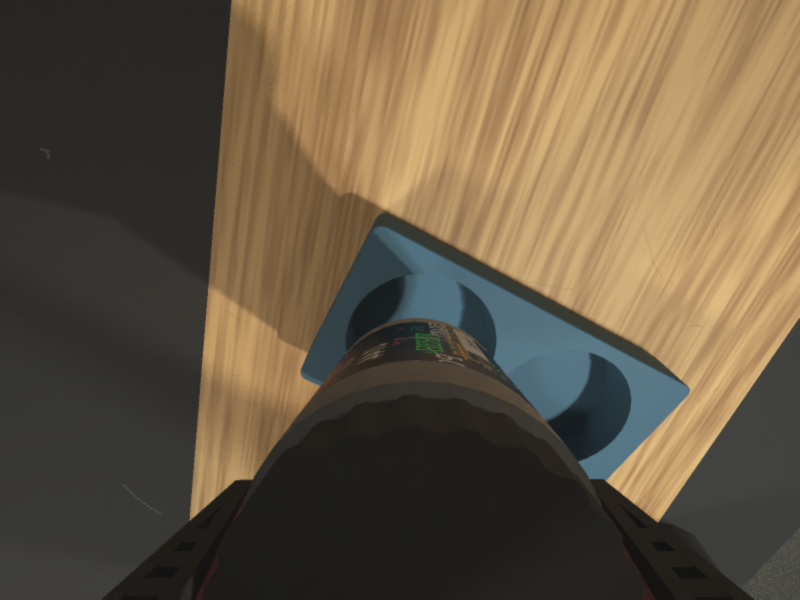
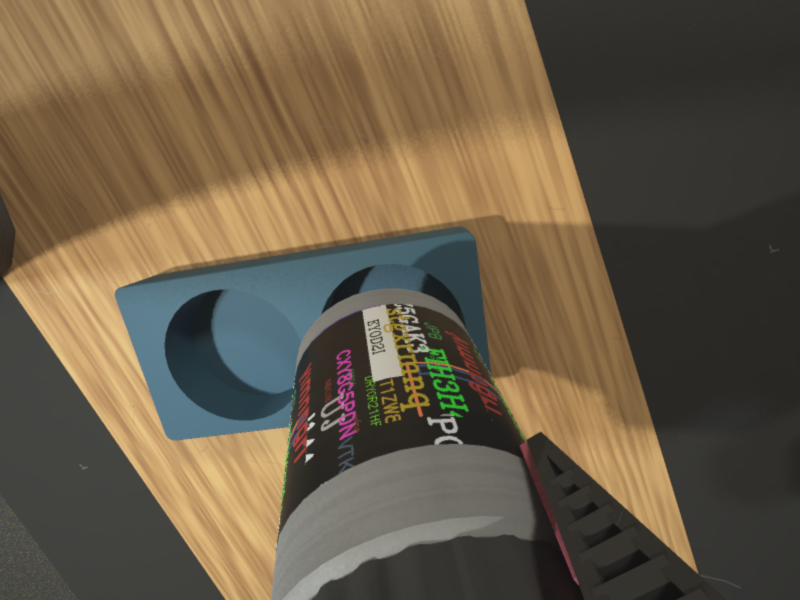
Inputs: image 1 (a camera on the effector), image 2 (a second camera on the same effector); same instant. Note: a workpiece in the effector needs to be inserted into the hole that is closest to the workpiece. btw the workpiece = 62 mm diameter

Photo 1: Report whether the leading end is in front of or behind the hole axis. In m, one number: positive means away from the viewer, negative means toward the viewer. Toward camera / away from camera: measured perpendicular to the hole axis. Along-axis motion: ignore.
0.003
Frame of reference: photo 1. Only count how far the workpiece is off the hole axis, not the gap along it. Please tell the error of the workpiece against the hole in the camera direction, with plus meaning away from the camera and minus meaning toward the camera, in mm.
+3 mm
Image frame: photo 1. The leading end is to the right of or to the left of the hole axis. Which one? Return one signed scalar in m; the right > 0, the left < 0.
-0.003
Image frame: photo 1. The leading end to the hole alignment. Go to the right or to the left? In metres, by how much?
0.003 m right
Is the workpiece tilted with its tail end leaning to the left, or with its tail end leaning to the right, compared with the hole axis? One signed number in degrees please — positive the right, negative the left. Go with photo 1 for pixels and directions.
-0.2
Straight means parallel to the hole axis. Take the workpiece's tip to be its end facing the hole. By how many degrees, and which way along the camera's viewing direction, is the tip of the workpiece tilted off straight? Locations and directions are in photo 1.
17.4° away from the camera
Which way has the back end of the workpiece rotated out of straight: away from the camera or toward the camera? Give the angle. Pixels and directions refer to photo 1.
Toward the camera, 17.4°
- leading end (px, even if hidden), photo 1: [416, 402]
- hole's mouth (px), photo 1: [420, 345]
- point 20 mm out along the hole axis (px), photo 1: [422, 369]
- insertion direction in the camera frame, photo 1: [0.01, -0.38, 0.93]
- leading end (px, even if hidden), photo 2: [385, 362]
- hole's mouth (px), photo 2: [392, 336]
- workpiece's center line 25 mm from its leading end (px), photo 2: [395, 412]
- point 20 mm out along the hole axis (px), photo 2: [388, 354]
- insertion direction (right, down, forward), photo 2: [0.05, -0.28, 0.96]
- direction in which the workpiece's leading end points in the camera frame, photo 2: [-0.15, -0.48, 0.86]
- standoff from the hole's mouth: 0.037 m
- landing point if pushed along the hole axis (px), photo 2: [392, 327]
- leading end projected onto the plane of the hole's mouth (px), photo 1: [414, 351]
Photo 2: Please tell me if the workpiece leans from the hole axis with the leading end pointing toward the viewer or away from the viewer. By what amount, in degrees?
10.7 degrees toward
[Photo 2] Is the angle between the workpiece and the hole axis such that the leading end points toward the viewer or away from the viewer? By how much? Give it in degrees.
10.7 degrees toward
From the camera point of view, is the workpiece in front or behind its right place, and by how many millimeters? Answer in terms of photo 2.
In front, 4 mm
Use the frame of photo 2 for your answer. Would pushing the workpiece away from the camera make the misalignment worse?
No
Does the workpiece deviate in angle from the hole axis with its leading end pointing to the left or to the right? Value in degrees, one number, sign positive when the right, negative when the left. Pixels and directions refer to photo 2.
-13.8
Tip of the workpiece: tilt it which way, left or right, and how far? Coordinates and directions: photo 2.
13.8° to the right
